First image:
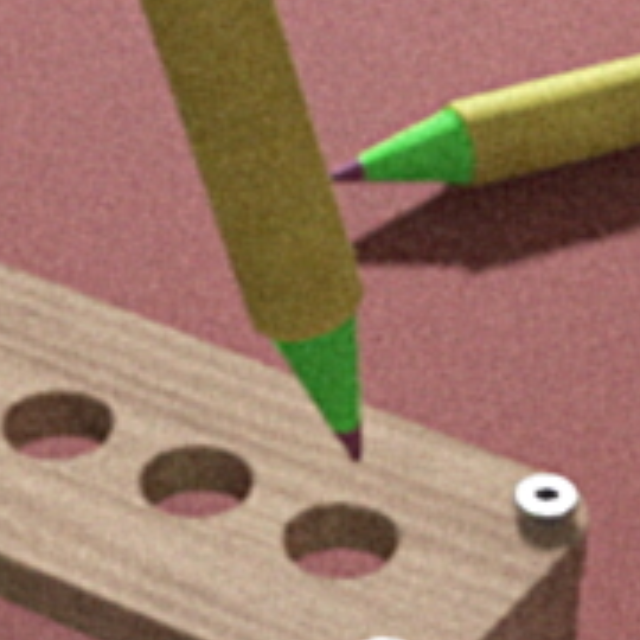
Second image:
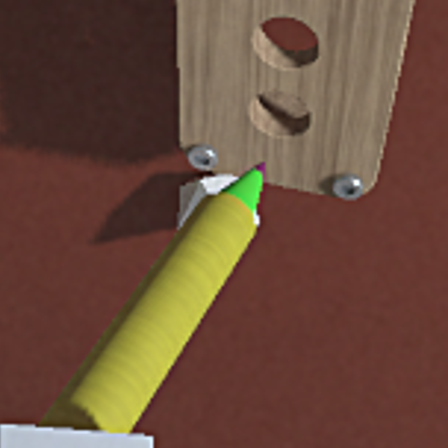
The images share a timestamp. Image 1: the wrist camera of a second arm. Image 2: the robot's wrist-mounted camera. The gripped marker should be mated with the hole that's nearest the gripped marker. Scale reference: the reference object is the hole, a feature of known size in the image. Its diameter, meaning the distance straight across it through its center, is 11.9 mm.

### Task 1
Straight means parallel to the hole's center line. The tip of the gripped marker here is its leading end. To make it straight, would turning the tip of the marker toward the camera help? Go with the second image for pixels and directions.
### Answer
Yes
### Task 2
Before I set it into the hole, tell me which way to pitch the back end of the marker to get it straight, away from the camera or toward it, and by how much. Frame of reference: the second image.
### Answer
Away from the camera by 9.4°
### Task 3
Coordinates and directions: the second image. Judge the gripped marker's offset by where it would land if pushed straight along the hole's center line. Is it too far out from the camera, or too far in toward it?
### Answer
Too far out from the camera, 2.8 mm.
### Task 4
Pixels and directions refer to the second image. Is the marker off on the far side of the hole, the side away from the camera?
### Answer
Yes
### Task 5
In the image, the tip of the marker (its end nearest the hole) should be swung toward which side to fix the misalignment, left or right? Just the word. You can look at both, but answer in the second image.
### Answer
left
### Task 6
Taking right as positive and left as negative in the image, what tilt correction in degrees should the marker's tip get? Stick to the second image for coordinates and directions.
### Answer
-10.7°
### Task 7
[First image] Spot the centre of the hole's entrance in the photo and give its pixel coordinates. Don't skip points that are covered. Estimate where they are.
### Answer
(340, 540)
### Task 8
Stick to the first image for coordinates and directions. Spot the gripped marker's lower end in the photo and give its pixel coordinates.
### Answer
(357, 458)
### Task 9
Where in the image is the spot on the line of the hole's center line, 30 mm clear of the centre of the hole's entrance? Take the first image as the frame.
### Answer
(337, 291)
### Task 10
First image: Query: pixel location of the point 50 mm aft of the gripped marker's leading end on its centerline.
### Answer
(215, 22)
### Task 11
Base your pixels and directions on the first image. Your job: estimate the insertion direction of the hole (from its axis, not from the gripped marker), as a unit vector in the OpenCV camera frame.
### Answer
[-0.02, 0.68, 0.73]
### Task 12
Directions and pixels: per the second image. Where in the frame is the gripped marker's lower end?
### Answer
(263, 164)
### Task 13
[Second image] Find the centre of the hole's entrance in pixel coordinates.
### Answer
(279, 115)
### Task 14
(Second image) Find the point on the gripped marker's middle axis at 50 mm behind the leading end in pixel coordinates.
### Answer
(151, 328)
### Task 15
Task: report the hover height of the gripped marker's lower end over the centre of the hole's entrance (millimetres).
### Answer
11.9 mm
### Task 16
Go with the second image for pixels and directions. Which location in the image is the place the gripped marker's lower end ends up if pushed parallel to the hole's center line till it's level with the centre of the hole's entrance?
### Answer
(274, 124)
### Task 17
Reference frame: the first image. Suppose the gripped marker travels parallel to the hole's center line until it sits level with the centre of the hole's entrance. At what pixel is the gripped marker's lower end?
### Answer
(358, 553)
